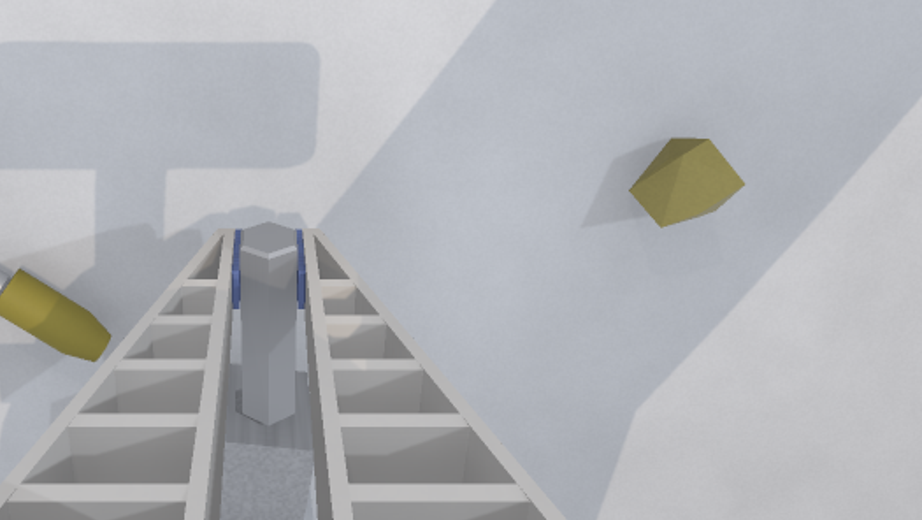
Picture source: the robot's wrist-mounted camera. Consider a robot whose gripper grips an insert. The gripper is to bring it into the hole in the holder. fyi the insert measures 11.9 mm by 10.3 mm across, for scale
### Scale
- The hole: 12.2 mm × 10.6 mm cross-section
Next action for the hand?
Swing the insert's tail end 7° right and 8° away from the camera, pivoting on its tip. Move the insert 1.7 mm left and 3.1 mm away from the camera. Then guide it straight in.
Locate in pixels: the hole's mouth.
[260, 403]
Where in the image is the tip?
[268, 404]
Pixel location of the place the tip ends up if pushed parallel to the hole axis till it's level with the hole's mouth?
[266, 415]
